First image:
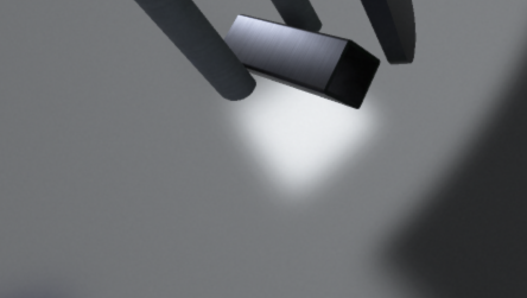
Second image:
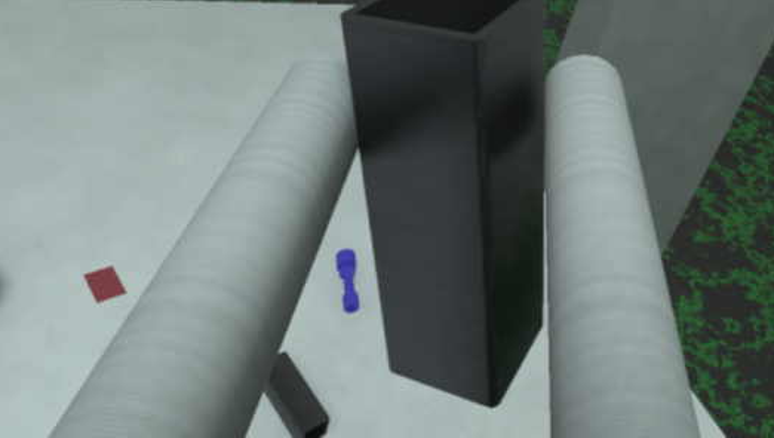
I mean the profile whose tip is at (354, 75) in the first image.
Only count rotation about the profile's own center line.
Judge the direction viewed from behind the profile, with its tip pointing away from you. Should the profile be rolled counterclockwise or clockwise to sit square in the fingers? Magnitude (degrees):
counterclockwise, 23°
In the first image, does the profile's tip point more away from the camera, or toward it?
toward
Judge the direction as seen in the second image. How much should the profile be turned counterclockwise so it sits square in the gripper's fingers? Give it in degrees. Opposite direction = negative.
+23
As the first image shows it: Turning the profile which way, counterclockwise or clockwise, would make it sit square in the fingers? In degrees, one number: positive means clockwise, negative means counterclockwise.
+23
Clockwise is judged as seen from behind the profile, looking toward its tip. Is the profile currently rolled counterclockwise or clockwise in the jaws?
clockwise
